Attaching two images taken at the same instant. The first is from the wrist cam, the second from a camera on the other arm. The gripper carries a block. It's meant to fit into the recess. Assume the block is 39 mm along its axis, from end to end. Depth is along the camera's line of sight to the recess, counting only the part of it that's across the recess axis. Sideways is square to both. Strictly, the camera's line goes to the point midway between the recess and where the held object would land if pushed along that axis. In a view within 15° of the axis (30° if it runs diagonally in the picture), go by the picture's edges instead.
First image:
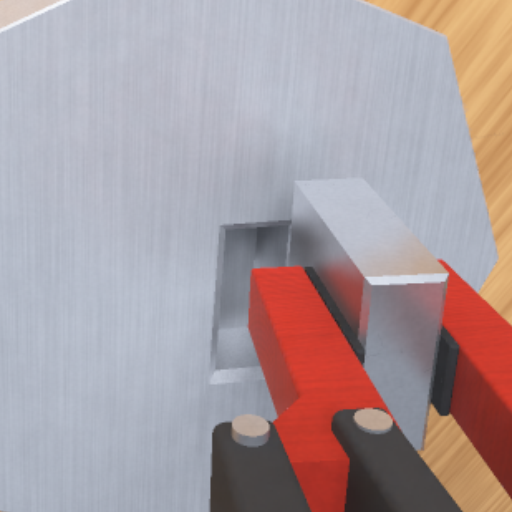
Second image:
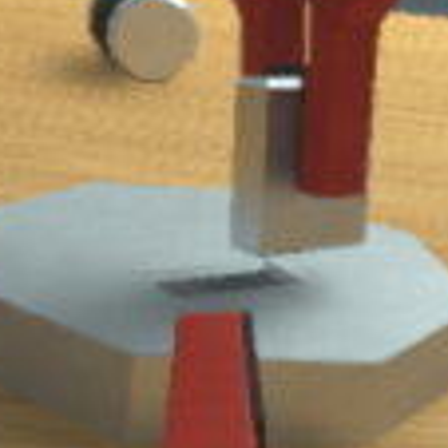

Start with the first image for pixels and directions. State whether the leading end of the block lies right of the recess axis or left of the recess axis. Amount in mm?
right, 15.5 mm
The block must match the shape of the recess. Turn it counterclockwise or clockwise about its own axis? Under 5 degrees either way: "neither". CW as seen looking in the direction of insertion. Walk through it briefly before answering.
Across its leading end, its midline runs from (292, 256) to (348, 254)
Matched to the recess, that would run from (292, 255) to (348, 254)
So it's rolled about 2° counterclockwise
Answer: neither
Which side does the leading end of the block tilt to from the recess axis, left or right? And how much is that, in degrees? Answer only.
right, 6 degrees
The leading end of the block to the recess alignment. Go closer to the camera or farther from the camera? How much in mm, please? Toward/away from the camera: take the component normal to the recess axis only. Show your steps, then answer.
The first image: leading end at (320, 255), recess at (255, 304)
The second image: leading end at (298, 247), recess at (223, 277)
Let g be the gap along the axis, d the offset away from the first image's camera, and s the offset to the right in the first image
s ≈ 15.5 mm
In the first image it looks -0.4 mm out along the axis: 0.58 g + 0.81 d - 0.05 s = -0.4
In the second image it looks 9.1 mm out along the axis: 0.94 g - 0.33 d - 0.09 s = 9.1
Solving: g = 9.1 mm, d = -6.0 mm
Answer: farther, 6.0 mm
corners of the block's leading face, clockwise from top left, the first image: (297, 183), (355, 180), (341, 322), (287, 325)
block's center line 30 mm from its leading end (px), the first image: (375, 338)
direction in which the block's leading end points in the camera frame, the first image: [-0.02, -0.40, 0.92]
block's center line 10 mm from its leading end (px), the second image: (300, 205)
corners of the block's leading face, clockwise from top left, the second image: (234, 248), (332, 237), (359, 245), (260, 257)
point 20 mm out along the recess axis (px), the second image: (232, 196)
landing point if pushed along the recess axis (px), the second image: (293, 283)
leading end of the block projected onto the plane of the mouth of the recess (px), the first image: (300, 235)
